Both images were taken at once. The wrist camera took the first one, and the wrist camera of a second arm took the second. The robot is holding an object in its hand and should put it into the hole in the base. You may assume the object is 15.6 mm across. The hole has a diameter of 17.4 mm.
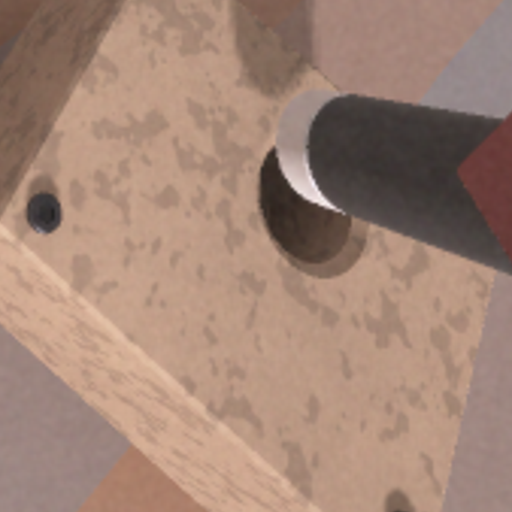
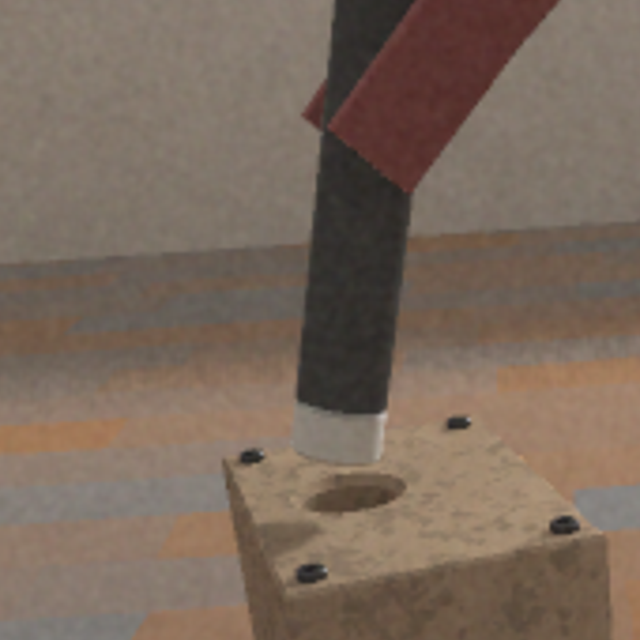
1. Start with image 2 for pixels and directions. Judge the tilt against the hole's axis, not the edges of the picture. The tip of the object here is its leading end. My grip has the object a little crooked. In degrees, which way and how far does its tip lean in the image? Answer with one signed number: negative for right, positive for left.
14°

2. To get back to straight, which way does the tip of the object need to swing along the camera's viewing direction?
Away from the camera

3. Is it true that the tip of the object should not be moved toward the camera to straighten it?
Yes

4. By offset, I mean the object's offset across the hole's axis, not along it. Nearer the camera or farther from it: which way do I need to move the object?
Farther from it.

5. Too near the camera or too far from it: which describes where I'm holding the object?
Too near the camera.
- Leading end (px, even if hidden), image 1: [320, 144]
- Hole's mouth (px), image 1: [312, 198]
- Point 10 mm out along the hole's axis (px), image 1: [356, 195]
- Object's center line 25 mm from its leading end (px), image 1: [430, 174]
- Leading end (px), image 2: [335, 456]
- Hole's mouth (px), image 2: [348, 492]
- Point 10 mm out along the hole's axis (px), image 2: [341, 439]
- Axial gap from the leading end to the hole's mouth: 9.6 mm
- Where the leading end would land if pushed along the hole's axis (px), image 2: [342, 508]
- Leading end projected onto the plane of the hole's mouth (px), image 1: [280, 150]
